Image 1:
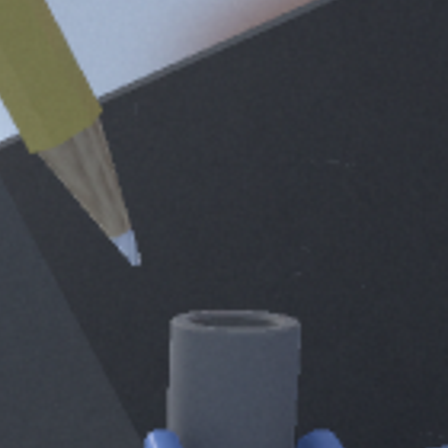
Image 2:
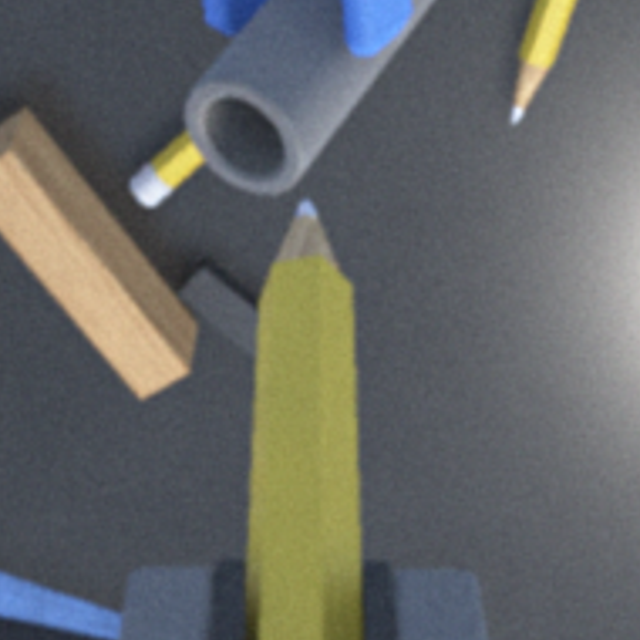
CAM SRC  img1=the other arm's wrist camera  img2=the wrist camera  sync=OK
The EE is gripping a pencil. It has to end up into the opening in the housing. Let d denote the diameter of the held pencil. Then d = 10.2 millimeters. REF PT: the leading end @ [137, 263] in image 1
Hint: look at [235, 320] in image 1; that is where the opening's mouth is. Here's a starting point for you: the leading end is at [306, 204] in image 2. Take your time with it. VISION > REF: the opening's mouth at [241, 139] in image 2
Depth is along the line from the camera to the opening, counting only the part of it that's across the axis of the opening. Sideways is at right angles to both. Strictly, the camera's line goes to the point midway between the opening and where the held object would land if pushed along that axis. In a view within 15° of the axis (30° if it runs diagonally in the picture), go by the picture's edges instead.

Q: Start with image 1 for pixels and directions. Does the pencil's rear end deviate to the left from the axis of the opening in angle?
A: yes
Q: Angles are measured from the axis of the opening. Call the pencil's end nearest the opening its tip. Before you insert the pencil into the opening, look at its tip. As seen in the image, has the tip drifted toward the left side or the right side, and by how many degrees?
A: The right side, 27 degrees
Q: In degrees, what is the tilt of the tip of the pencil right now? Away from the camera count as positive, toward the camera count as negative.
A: +16°
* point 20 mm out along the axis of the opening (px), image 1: [242, 162]
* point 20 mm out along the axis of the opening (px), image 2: [157, 245]
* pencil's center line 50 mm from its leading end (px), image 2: [304, 469]
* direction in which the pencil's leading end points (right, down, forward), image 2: [0.01, -0.69, 0.72]
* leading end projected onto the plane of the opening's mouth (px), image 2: [335, 165]
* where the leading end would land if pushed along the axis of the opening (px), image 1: [135, 319]
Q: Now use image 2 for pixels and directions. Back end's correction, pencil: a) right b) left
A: b
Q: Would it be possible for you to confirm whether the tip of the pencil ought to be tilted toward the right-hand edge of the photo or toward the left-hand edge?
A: It ought to be tilted toward the right-hand edge.
